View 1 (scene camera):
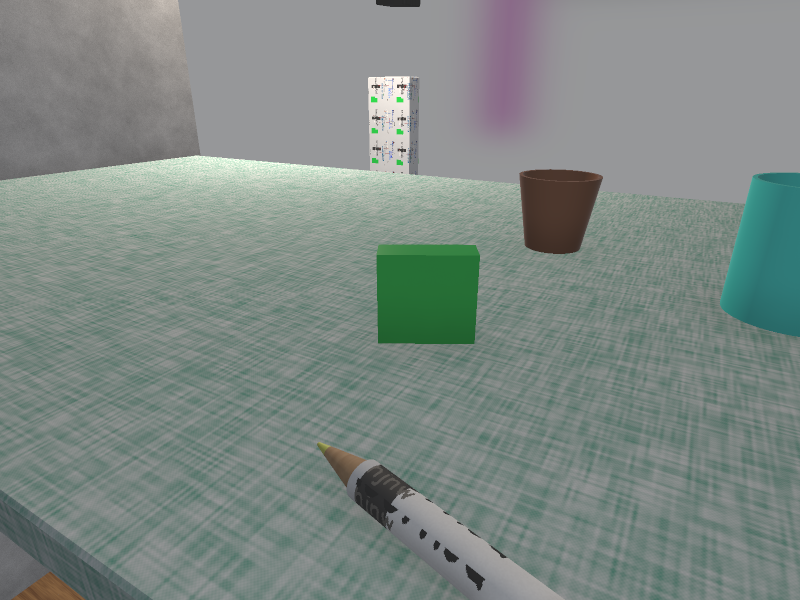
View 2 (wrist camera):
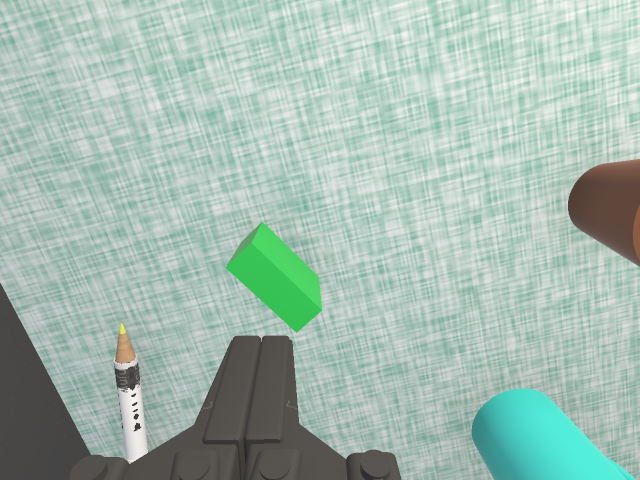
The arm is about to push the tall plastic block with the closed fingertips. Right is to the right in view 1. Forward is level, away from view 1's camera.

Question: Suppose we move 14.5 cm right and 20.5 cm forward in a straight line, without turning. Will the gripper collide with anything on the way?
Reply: No
